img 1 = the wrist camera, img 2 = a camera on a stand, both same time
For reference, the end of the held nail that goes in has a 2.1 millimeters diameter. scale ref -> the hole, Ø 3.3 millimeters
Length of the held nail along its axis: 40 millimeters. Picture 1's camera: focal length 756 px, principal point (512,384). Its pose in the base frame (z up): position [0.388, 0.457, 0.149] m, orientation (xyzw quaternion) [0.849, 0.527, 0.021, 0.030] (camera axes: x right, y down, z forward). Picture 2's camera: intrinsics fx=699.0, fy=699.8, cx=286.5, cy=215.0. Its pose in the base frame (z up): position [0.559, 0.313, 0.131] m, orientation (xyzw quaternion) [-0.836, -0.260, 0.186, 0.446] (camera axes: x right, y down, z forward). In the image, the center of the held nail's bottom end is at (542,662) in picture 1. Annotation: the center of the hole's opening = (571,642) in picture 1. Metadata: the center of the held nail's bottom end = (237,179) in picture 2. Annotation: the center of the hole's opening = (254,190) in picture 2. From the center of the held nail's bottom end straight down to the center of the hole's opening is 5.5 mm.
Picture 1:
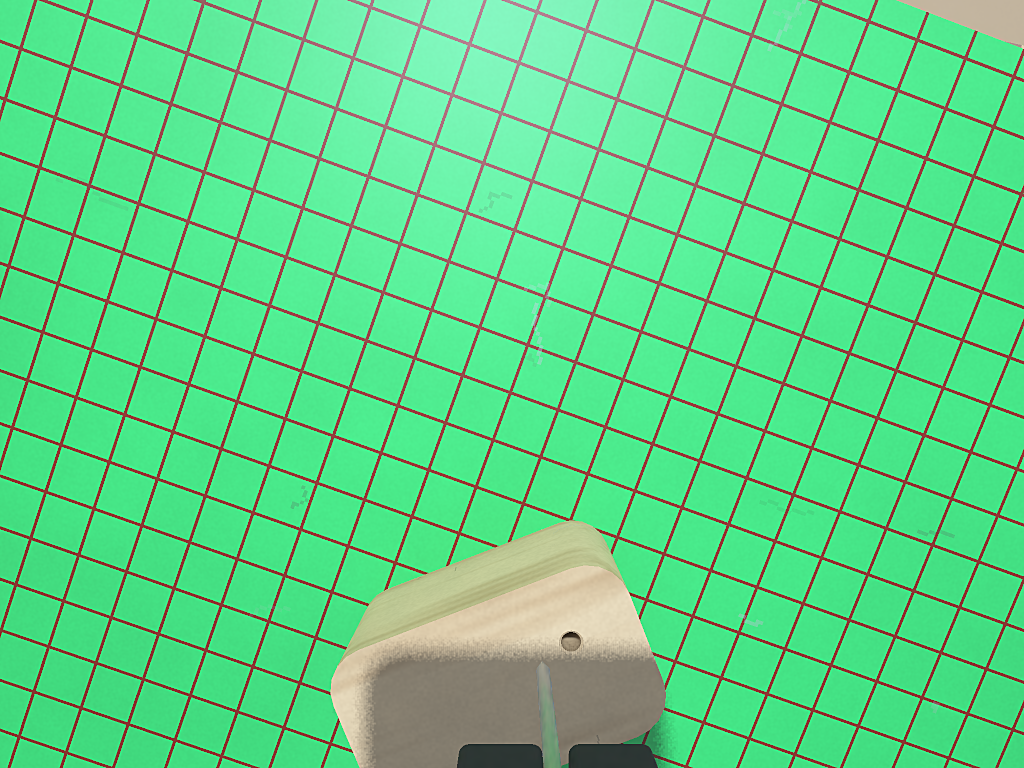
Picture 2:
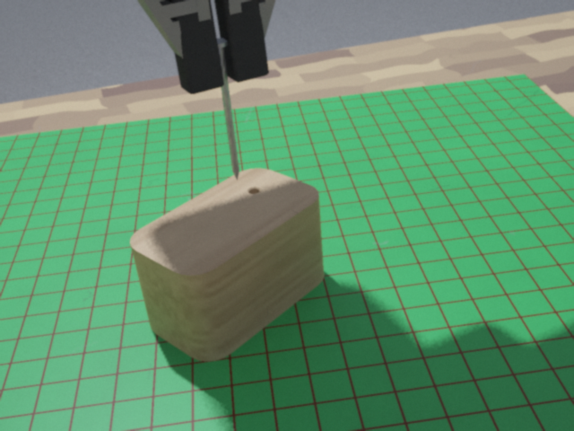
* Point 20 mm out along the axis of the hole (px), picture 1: (583,703)
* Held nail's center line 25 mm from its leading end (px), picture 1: (550,751)
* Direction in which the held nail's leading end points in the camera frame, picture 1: [0.00, -0.07, 1.00]
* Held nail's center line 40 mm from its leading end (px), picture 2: (218,42)
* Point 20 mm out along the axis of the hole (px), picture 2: (246,127)
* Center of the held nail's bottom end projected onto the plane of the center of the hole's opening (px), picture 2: (239,196)
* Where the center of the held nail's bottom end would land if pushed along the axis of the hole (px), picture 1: (540,647)

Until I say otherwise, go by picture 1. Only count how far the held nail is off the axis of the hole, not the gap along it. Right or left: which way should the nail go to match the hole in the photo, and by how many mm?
Right, 5 mm

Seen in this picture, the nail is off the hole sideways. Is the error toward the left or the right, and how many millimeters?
Toward the left, 5 mm

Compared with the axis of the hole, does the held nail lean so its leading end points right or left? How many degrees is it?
0 degrees

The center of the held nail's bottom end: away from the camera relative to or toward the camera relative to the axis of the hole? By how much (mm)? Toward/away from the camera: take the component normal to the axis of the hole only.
0 mm
